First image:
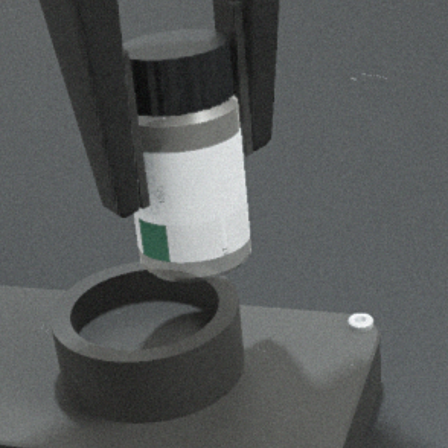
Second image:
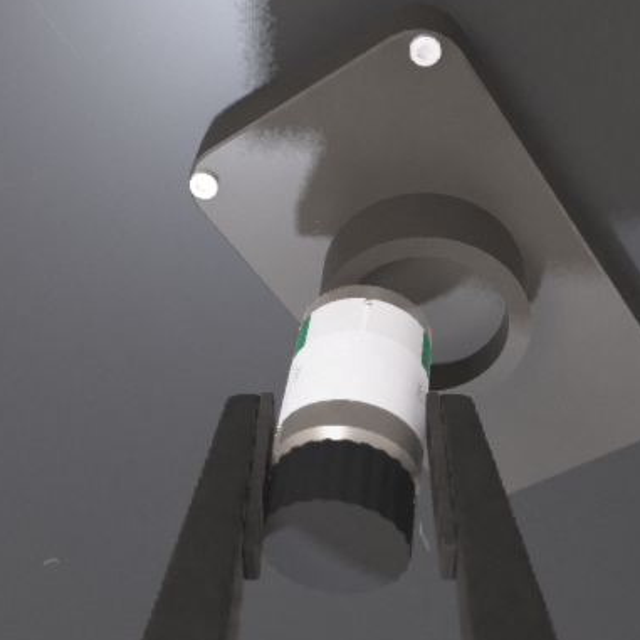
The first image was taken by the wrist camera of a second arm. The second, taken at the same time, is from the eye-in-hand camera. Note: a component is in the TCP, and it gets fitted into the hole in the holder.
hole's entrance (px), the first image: (144, 307)
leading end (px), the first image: (196, 262)
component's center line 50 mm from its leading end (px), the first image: (172, 48)
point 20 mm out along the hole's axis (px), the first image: (133, 233)
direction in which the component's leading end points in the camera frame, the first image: [0.12, 0.88, 0.45]
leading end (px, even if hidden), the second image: (367, 328)
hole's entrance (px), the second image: (423, 327)
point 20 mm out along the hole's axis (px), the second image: (423, 392)
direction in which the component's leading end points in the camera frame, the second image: [0.12, -0.62, 0.78]
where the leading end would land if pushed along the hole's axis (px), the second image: (369, 297)
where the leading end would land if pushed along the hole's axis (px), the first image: (200, 300)
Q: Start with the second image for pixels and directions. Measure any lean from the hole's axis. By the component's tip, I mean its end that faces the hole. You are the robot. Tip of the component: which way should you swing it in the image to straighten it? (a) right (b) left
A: b
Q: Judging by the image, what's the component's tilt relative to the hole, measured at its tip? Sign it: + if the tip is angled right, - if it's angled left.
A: 3°
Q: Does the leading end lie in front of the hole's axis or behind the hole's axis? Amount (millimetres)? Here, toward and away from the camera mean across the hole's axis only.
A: in front, 7 mm
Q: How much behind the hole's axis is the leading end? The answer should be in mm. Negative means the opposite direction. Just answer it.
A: -7
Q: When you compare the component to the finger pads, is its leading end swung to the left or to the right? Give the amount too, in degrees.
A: right, 7°
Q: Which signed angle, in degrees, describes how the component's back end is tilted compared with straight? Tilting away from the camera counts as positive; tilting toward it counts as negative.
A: +5°
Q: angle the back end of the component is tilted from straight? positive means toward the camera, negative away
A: -5°
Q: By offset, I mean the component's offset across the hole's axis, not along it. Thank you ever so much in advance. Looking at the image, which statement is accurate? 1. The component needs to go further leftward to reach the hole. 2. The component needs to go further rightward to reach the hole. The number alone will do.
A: 2
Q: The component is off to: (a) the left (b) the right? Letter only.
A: a
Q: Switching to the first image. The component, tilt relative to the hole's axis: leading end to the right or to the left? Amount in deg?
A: 0°
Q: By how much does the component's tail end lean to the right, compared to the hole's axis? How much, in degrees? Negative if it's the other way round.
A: 0
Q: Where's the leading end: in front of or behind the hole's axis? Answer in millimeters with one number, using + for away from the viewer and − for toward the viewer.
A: 0
